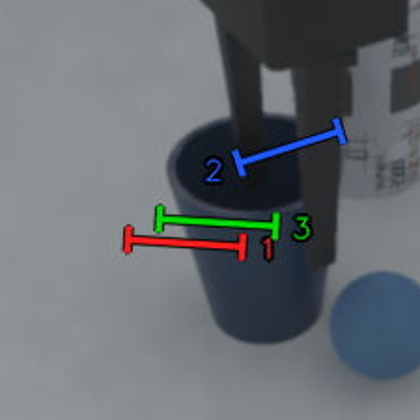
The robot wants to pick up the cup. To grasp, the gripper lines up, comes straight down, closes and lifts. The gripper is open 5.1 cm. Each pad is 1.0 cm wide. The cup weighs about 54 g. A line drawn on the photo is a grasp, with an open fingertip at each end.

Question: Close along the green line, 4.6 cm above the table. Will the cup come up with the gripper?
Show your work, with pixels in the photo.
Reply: Open fingertips: [159, 218] and [275, 226]
Way in: clear.
The fingers overlap it by 3.5 cm from their tips.
Width at the pads: 0.5 cm
Once gripped, the pads press on it about 10° from head-on.
Weight: about 54 g
Center of mass: [262, 241], 3.2 cm horizontally from the middle of where it's gripped
The pads can hold that.
Answer: Yes
